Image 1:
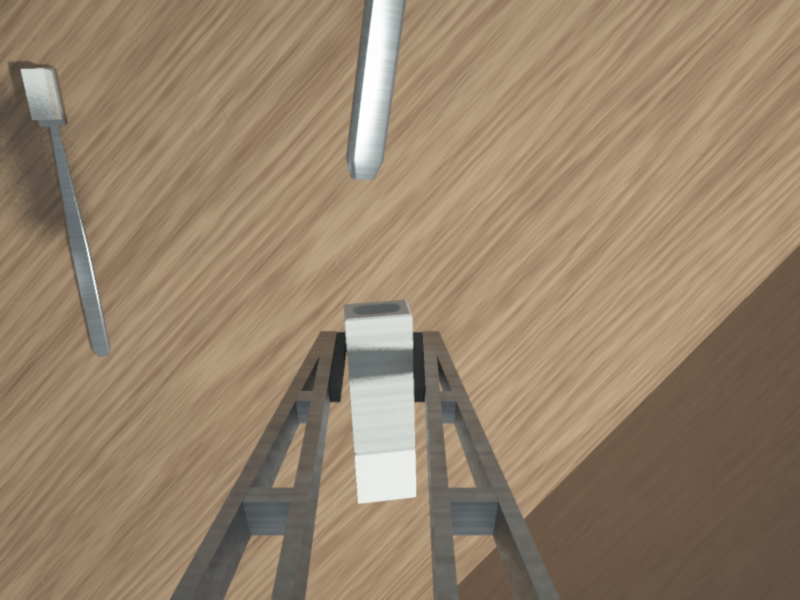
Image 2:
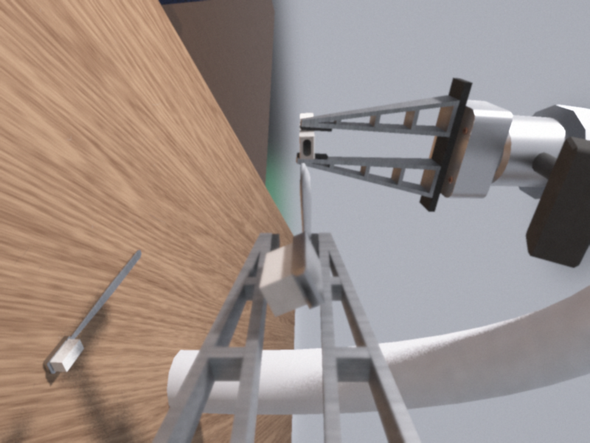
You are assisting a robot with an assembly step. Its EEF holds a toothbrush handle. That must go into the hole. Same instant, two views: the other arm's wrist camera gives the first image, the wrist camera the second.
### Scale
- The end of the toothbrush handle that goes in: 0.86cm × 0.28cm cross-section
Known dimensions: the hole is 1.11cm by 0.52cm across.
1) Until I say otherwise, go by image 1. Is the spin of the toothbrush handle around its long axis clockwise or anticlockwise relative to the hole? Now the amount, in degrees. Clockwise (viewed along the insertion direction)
anticlockwise, 24°
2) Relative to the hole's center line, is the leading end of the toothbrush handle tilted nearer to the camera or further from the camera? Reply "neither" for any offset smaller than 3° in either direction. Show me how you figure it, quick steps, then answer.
If it were straight, the toothbrush handle would be seen about 79° from end-on
It's seen about 80° from end-on
Its rear end leans 80 - 79 = 1° further from the camera, so its leading end points nearer to the camera
Answer: neither
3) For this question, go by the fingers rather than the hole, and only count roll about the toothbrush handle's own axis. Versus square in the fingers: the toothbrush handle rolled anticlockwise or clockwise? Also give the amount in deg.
anticlockwise, 24°
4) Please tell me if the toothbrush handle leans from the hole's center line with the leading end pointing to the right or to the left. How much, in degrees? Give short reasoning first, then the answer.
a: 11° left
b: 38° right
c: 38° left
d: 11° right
Leading end at [362, 178]
20 mm back along its center line: [375, 78]
If it were straight, that would be at [356, 77]
The difference has a component of 18.5 px to the right
At about 5.05 px/mm, that's 18.5 / 5.05 = 3.7 mm
Its rear end leans asin(3.7 / 20) = 11° that way, so its leading end points to the left
Answer: a
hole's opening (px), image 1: [376, 308]
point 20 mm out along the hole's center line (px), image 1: [372, 224]
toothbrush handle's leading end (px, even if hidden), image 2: [305, 168]
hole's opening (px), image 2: [307, 147]
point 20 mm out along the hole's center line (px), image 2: [307, 159]
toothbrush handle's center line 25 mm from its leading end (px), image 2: [305, 179]
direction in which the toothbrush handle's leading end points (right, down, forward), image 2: [0.02, -0.32, 0.95]
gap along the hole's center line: 29.7 mm
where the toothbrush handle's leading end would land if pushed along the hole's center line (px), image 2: [305, 150]
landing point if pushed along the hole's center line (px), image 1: [369, 307]
